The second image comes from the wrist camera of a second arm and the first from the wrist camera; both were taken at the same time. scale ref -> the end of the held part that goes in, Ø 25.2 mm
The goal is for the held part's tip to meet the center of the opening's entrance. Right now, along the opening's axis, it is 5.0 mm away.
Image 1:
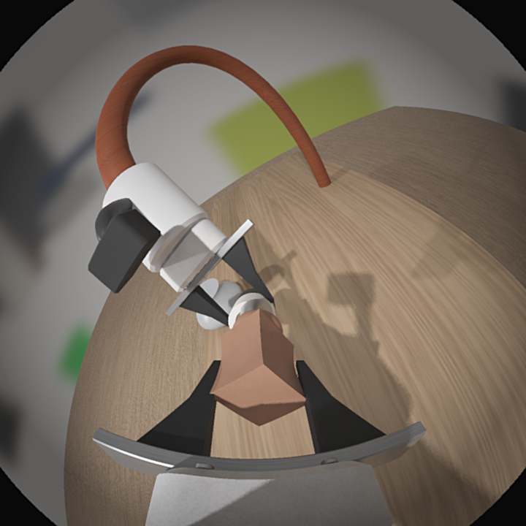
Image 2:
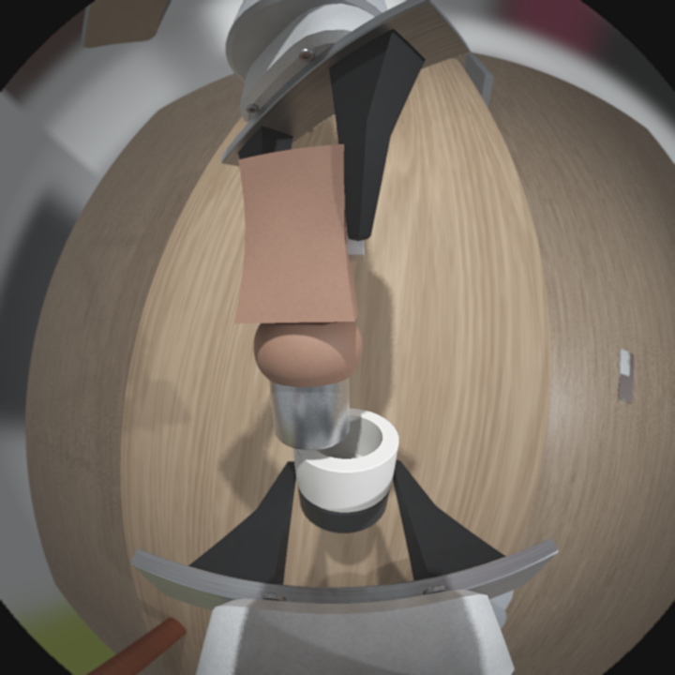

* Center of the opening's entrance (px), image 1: [251, 323]
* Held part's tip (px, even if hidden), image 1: [256, 312]
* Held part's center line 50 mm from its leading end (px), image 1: [258, 354]
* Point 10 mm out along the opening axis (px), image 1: [250, 329]
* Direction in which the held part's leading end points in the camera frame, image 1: [-0.05, -0.28, 0.96]
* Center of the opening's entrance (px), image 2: [345, 434]
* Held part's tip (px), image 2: [312, 431]
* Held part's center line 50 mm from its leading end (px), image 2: [306, 277]
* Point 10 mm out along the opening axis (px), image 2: [346, 411]
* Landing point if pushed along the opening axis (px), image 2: [312, 442]
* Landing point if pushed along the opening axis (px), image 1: [257, 310]
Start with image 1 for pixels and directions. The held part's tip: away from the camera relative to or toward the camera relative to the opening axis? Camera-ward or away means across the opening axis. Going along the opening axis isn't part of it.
Toward
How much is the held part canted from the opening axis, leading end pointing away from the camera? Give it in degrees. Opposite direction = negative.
-2.9
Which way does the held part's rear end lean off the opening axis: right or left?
Right
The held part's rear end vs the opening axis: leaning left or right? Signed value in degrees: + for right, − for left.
7.1
